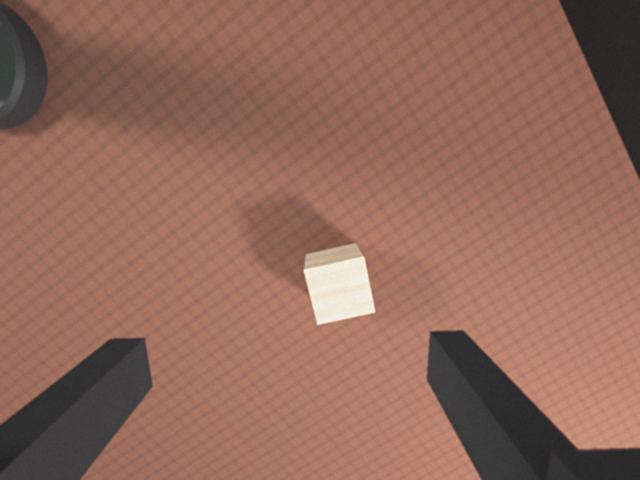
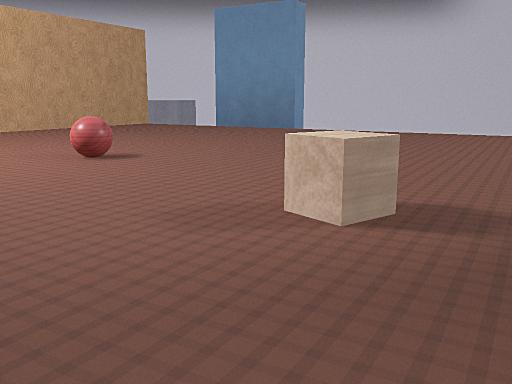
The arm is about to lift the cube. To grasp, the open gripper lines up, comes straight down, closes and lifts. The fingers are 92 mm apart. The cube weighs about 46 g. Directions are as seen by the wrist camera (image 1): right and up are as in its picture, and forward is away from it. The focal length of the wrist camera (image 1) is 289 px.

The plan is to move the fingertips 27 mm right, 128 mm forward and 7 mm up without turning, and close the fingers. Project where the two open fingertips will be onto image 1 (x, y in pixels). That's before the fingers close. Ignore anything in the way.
(282, 281) and (400, 279)

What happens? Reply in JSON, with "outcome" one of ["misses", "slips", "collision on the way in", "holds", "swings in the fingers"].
{"outcome": "holds"}

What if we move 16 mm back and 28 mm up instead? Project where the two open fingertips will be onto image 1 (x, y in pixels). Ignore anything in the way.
(118, 282) and (446, 275)

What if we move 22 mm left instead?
(87, 358) and (361, 352)

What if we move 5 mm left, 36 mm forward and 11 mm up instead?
(185, 303) and (385, 299)
